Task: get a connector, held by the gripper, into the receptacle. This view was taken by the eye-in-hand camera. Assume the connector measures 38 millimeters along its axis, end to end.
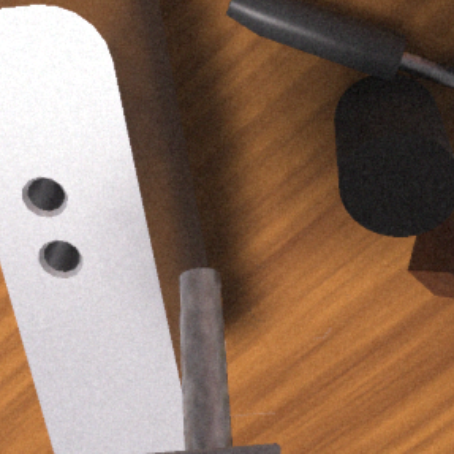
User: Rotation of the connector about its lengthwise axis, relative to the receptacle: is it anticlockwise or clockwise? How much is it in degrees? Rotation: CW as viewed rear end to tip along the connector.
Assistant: Clockwise, 11 degrees

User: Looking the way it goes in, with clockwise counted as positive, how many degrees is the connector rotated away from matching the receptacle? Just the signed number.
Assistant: +11

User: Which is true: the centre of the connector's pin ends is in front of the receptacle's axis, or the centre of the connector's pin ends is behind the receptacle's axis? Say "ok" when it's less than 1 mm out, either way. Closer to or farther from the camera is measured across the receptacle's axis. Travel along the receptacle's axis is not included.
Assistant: In front

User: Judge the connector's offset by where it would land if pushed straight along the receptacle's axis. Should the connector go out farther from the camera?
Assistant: Yes

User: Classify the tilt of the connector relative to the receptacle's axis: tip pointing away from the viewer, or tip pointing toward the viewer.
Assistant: Toward

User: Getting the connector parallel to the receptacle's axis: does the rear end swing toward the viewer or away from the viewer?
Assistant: Toward

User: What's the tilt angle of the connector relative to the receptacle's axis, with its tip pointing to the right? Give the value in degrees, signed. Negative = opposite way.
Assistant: -18
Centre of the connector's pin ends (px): (198, 294)
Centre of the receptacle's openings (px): (52, 228)
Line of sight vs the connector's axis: 70 degrees

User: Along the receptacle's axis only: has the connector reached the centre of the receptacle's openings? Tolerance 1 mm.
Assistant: No
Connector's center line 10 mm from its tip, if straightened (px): (187, 357)
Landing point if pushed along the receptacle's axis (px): (220, 174)
